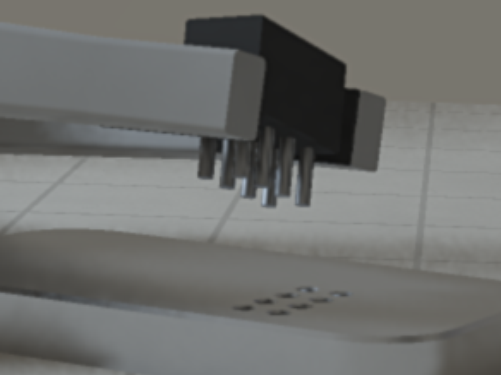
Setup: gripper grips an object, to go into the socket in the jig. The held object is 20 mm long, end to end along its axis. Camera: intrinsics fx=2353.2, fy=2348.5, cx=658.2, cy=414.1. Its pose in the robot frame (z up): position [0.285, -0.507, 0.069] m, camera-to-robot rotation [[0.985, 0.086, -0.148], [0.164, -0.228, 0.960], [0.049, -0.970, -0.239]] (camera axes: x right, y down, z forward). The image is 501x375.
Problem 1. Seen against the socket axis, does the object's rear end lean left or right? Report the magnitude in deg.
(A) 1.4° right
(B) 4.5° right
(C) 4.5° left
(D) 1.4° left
B
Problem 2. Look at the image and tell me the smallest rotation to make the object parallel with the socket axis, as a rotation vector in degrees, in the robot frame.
[22, 2, 0]
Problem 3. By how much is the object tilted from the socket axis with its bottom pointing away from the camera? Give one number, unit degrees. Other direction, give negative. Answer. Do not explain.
-21.3
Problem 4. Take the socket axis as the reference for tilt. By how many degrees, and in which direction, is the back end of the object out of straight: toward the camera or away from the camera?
21.3°, away from the camera
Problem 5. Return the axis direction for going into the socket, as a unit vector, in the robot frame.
[0.00, 0.00, -1.00]
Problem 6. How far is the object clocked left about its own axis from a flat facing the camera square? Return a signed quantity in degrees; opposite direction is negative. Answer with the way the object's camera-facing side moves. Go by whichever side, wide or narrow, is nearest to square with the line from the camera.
32.5
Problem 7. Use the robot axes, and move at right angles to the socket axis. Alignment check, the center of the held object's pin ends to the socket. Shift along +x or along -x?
+x
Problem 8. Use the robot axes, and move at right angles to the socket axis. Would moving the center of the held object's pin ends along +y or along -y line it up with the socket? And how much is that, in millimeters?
0.9 mm -y
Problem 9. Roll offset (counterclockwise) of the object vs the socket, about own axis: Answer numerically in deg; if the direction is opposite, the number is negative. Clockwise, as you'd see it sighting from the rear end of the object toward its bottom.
0.0
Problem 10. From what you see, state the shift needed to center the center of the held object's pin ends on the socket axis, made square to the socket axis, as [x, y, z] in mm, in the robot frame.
[5.6, -0.9, 0.0]
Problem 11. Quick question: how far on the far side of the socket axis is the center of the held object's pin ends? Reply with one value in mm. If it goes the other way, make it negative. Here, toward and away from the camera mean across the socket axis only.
2.6
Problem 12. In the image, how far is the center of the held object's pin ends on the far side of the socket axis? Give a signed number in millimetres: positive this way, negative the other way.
2.6
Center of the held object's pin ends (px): x=254, y=192
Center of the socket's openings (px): x=293, y=300
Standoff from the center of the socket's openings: 13.5 mm
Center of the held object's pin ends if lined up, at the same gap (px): x=294, y=196
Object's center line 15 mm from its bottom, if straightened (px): x=255, y=74
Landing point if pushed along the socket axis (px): x=254, y=296
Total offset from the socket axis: 5.7 mm
